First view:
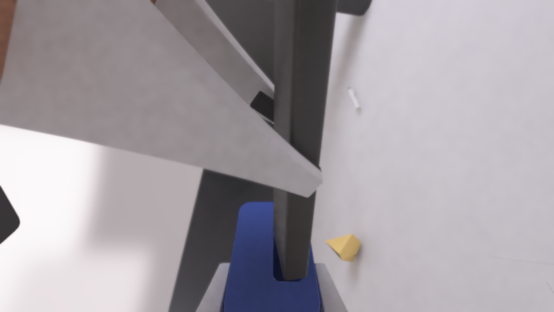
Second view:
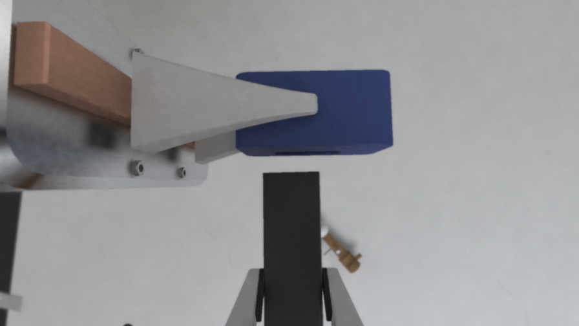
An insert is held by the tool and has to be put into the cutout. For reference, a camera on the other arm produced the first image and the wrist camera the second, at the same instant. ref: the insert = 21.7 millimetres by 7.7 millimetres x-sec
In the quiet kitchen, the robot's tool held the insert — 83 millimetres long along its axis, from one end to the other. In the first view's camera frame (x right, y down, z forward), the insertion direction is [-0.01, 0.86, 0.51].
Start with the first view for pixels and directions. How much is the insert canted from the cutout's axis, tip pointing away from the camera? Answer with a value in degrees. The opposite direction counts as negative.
0
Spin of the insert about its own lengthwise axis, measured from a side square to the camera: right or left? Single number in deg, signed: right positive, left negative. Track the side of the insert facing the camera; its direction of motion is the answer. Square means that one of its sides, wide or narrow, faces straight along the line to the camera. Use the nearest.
14
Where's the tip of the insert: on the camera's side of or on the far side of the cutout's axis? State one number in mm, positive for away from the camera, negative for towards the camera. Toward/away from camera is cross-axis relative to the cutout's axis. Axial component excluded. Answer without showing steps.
-6.2
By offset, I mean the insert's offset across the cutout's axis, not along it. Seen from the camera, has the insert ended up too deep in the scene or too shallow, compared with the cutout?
Too shallow
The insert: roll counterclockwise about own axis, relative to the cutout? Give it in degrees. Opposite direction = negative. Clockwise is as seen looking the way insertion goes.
9
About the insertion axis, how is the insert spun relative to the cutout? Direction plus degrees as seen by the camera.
CCW 9°
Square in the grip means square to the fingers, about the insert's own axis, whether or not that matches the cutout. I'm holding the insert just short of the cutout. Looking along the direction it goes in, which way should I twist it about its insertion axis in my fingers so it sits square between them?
Clockwise
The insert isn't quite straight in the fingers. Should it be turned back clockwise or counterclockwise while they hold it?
It should be turned back clockwise, 9 degrees.
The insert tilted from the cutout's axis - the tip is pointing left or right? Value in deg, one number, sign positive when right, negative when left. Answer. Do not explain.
0
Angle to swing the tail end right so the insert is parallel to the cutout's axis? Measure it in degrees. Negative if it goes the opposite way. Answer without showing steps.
0
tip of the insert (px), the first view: [288, 250]
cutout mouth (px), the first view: [287, 250]
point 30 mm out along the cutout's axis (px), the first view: [290, 186]
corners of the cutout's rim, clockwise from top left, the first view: [273, 225], [298, 225], [304, 280], [272, 280]
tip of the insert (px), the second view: [291, 172]
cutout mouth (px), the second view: [306, 153]
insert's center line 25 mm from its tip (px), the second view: [292, 237]
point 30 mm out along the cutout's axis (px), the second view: [308, 230]
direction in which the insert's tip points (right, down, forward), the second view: [-0.02, -1.00, 0.08]
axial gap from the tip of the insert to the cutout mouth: 7.4 mm
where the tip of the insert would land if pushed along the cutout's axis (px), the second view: [291, 153]
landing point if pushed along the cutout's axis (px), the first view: [288, 264]
